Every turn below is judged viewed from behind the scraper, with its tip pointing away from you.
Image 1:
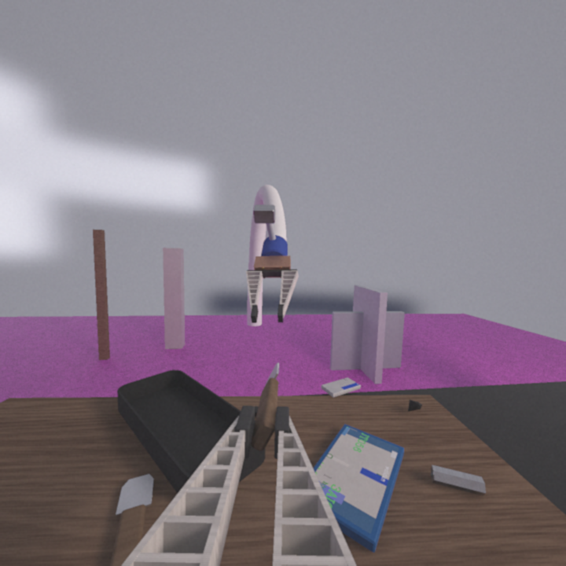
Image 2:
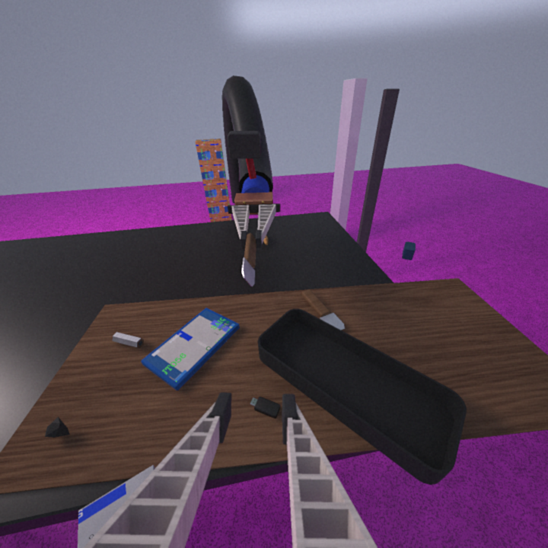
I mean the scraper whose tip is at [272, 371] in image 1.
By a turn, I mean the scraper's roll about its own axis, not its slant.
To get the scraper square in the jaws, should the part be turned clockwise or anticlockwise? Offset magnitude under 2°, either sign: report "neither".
anticlockwise

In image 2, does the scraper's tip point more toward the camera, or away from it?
toward
